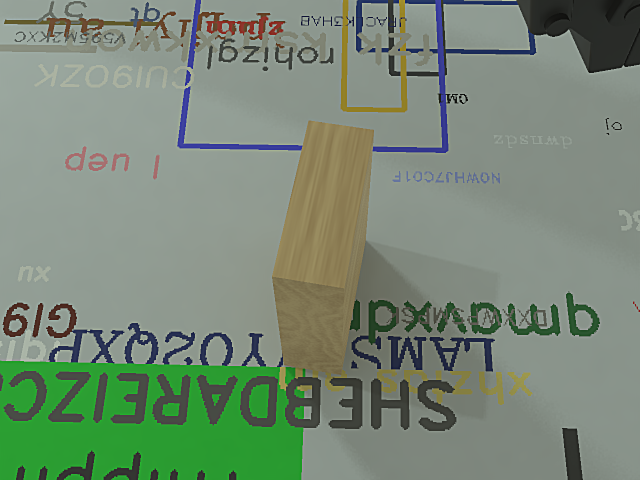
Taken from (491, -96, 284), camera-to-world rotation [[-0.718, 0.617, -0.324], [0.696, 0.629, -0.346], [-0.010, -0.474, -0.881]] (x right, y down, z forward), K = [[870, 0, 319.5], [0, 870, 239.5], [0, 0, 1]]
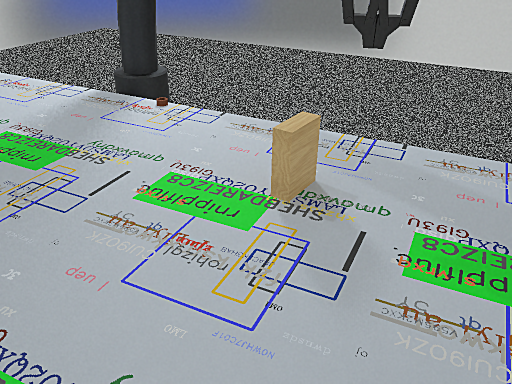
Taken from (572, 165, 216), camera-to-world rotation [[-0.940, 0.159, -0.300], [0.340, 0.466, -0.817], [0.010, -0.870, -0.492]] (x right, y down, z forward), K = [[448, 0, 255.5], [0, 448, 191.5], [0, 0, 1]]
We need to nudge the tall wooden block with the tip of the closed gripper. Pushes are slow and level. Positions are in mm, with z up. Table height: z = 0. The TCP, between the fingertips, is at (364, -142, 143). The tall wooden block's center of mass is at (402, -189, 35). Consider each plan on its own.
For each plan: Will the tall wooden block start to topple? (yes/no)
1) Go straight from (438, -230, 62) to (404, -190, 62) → yes
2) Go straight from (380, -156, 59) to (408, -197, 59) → yes
